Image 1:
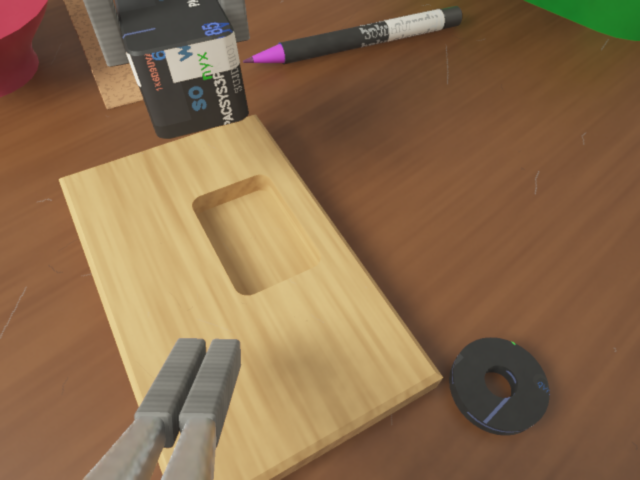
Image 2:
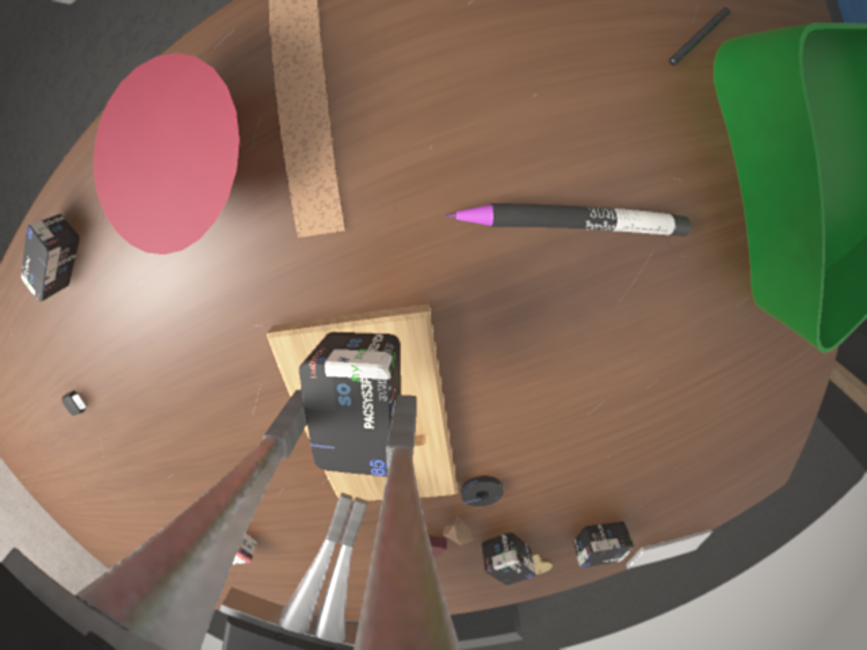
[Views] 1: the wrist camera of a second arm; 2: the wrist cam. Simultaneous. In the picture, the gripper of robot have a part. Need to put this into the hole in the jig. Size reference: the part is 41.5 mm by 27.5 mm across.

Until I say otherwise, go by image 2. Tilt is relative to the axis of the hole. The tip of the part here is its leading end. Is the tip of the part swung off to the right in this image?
Yes.
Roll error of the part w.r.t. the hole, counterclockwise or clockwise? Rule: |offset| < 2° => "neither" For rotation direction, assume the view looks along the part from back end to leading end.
clockwise
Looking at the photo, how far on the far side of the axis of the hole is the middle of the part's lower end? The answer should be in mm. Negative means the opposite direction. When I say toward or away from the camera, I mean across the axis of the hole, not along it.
-35.5
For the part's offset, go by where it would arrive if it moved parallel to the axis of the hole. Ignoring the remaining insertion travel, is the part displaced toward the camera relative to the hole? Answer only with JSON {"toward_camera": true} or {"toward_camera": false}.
{"toward_camera": true}
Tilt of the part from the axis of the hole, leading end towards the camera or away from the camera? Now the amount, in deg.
away, 7°
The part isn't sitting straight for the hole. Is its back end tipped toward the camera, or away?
Toward
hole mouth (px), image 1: [254, 229]
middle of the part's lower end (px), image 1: [193, 94]
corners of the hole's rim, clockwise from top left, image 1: [187, 200], [265, 171], [326, 261], [240, 300]
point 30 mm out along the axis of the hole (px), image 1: [246, 163]
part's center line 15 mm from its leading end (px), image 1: [180, 49]
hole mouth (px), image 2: [393, 416]
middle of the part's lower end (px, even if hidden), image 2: [364, 384]
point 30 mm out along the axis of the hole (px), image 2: [388, 462]
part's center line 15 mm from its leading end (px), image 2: [355, 406]
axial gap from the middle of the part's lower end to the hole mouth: 26.0 mm
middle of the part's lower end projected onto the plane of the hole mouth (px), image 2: [373, 349]
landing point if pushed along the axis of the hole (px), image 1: [205, 154]
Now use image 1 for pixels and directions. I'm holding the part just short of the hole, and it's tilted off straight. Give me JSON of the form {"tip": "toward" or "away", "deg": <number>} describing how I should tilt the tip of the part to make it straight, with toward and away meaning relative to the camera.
{"tip": "away", "deg": 7}
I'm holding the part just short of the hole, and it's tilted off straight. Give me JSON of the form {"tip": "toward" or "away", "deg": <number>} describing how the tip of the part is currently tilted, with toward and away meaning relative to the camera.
{"tip": "toward", "deg": 7}
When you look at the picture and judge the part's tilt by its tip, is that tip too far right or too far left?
The tip is too far right.
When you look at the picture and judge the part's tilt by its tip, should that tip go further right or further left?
The tip should go further left.
